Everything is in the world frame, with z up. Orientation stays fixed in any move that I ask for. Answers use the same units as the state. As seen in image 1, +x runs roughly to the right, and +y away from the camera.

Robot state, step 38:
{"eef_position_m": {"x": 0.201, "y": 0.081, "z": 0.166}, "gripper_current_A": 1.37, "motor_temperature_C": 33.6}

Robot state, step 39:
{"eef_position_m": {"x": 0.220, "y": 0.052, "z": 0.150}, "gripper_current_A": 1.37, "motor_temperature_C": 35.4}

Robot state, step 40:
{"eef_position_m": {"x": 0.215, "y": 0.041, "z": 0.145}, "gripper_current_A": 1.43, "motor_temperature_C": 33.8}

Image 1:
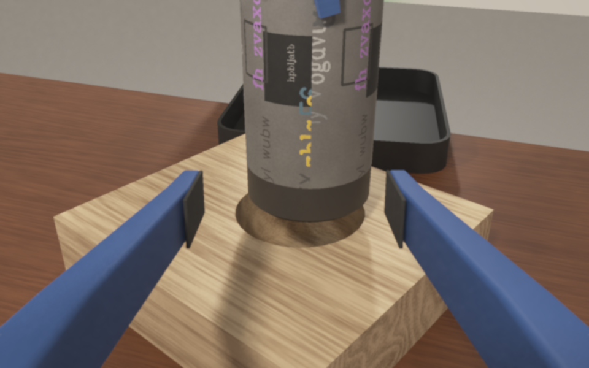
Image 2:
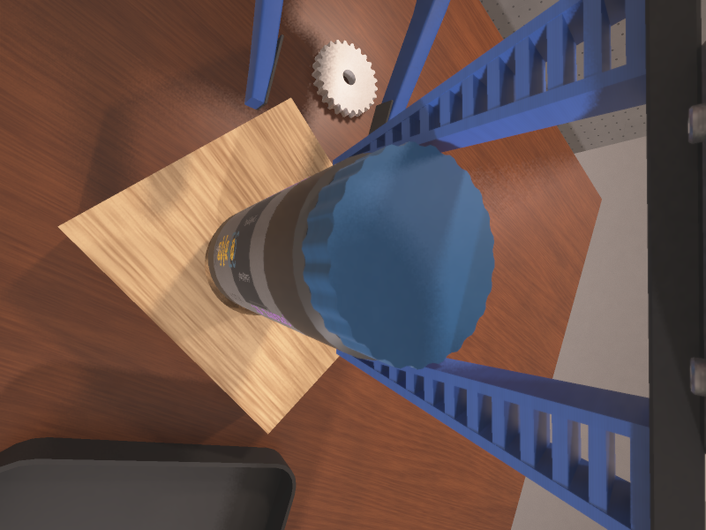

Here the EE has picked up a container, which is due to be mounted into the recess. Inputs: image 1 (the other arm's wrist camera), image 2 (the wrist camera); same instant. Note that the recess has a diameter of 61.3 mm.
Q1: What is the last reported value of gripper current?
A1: 1.43 A
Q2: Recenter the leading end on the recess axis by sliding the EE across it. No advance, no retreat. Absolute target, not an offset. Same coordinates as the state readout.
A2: {"x": 0.211, "y": 0.043, "z": 0.145}
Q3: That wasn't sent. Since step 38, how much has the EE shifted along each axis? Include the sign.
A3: {"x": 0.014, "y": -0.040, "z": -0.021}
